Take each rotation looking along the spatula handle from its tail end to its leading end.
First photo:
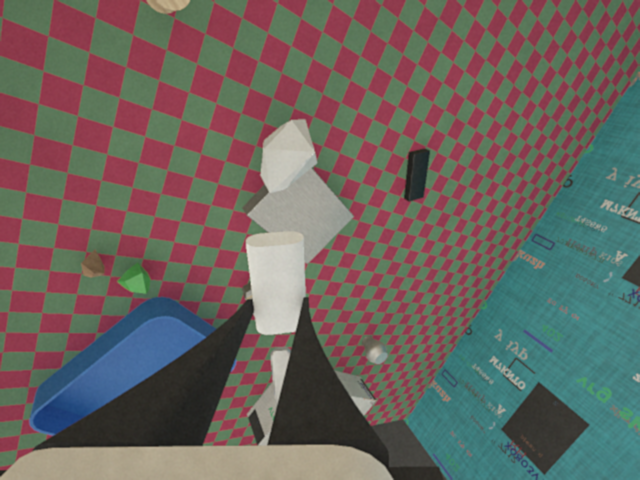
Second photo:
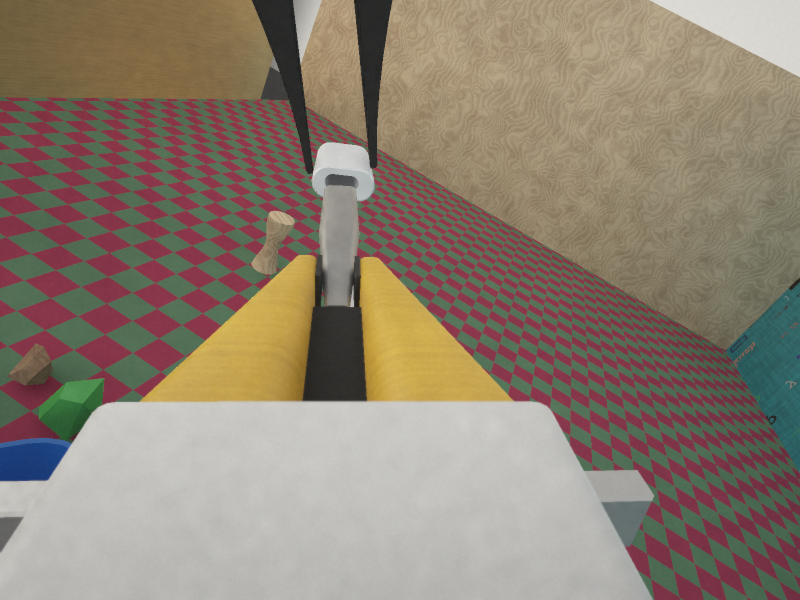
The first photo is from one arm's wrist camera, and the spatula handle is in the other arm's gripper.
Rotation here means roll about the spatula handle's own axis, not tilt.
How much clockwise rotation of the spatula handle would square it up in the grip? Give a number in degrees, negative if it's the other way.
0

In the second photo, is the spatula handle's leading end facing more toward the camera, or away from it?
Away
